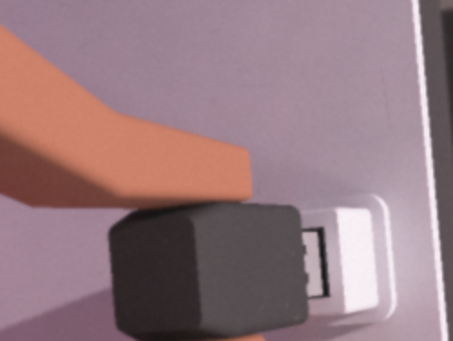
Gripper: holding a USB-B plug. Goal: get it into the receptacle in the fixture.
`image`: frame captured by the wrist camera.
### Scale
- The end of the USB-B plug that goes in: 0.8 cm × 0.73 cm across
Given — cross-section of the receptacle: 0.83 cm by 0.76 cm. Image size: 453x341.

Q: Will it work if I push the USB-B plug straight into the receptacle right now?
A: Yes. It's lined up and straight, so push it straight in.
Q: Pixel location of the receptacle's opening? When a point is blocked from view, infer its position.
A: (296, 264)
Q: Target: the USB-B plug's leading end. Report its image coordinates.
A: (293, 265)
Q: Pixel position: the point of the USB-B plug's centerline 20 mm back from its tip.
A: (232, 269)
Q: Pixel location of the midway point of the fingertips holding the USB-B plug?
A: (213, 271)
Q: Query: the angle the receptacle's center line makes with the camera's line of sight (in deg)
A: 20 deg
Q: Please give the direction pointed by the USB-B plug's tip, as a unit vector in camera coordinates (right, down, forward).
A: [0.40, -0.02, 0.91]
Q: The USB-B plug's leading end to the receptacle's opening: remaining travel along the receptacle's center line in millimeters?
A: 1.5 mm
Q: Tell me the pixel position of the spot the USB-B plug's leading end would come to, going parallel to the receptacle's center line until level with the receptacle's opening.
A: (297, 265)
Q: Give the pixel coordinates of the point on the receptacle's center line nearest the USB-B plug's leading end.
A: (292, 264)
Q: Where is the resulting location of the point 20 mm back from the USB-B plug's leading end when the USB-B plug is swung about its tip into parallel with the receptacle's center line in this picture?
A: (232, 271)
